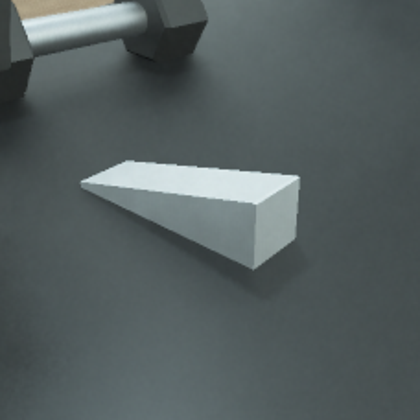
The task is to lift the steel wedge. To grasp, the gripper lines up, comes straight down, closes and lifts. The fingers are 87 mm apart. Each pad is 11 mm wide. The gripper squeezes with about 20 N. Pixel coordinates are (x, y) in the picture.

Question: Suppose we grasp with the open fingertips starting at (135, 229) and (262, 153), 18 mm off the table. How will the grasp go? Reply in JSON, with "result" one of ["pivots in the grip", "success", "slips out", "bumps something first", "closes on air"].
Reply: {"result": "success"}
